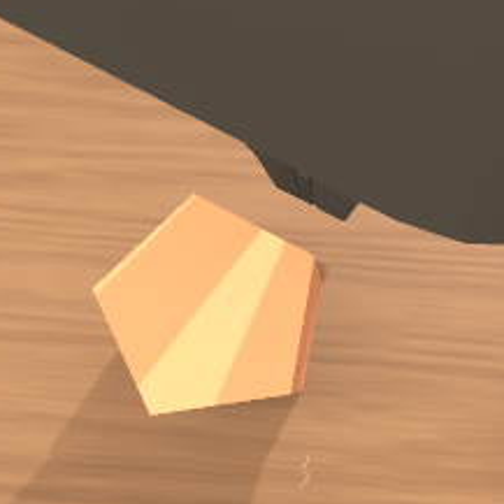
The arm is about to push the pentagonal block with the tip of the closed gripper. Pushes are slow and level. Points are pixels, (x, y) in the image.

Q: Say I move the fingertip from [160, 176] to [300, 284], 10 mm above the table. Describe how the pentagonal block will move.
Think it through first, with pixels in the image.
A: In the image, it goes mostly right.
The center of mass is at [225, 316]. Projected to the push's height, it's at [232, 320].
The push's line passes above the center of mass.
Pushing right, above the center of mass, turns it clockwise.
Answer: It slides, and turns clockwise by about 60° (seen from above).
